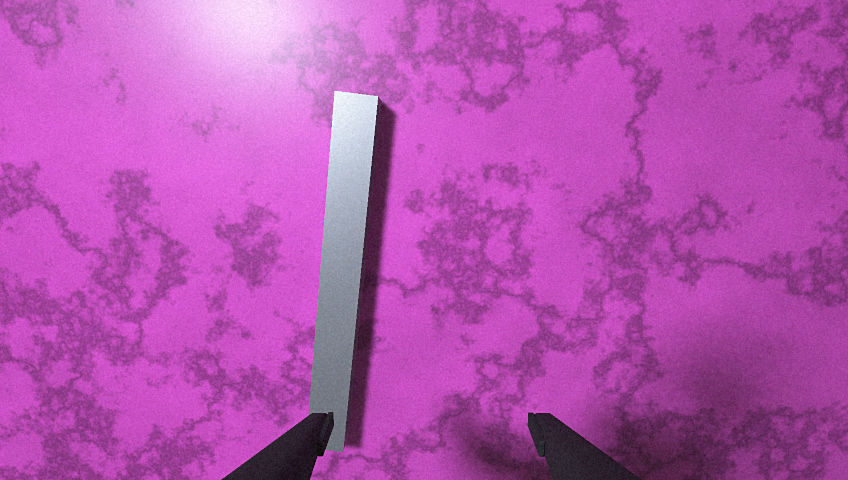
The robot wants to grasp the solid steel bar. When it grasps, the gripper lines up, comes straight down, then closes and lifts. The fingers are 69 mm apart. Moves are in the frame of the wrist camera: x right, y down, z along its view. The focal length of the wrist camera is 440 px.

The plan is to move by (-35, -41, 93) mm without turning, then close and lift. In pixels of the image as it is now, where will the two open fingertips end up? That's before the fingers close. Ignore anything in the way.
(306, 280) and (427, 279)

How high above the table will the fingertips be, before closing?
6 mm

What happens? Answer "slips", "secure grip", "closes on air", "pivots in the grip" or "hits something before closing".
secure grip
